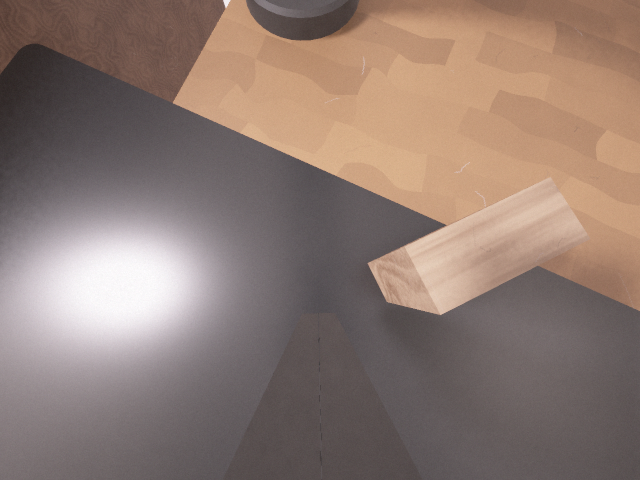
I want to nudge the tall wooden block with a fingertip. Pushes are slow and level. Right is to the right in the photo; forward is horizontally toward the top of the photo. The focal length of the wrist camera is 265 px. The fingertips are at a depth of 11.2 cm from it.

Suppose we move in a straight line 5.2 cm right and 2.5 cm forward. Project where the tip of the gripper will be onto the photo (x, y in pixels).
[437, 264]

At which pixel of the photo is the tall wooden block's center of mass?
[449, 254]

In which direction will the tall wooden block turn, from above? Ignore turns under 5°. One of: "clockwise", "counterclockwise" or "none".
none

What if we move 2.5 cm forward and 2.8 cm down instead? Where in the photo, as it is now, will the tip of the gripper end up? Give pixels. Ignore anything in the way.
[318, 268]

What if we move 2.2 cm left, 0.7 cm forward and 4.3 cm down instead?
[281, 301]
